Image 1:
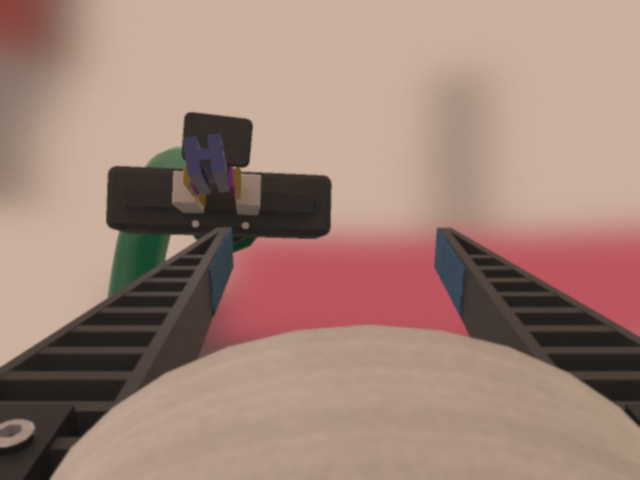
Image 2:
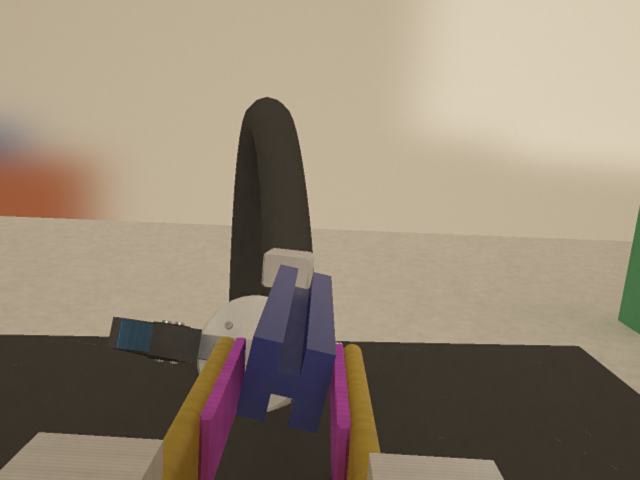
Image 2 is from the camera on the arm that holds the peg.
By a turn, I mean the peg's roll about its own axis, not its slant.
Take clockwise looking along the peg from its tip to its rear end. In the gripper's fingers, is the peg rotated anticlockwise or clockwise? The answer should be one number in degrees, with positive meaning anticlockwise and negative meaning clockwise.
10

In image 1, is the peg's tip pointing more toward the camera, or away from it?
Toward

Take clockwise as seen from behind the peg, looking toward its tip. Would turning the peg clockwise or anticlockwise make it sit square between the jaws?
Anticlockwise
